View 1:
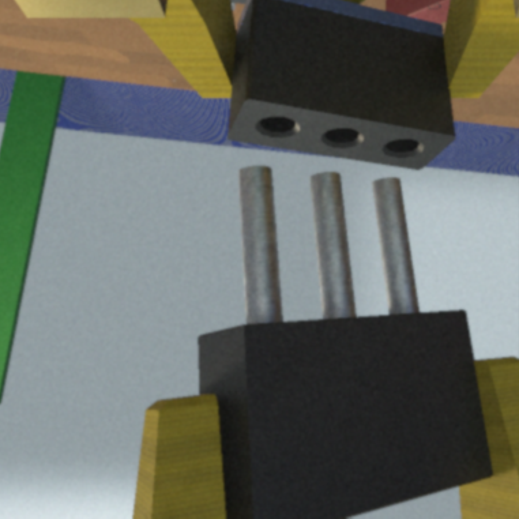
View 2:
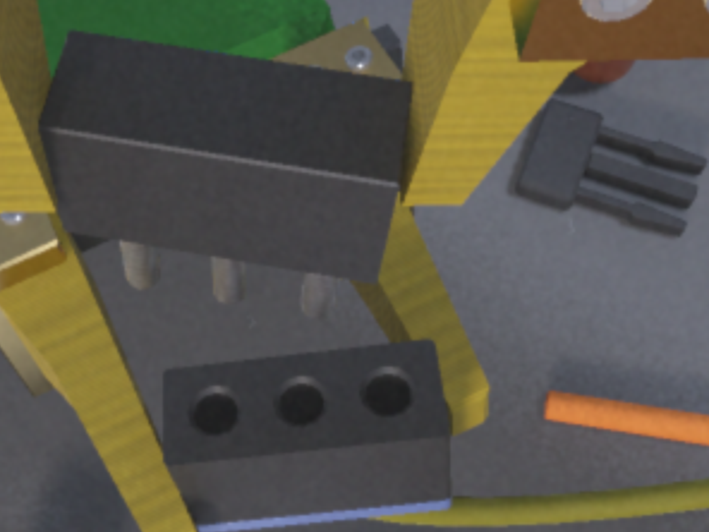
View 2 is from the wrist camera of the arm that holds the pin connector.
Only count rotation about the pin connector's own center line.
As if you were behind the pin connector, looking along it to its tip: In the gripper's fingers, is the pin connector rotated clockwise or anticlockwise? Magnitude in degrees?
Clockwise, 12°
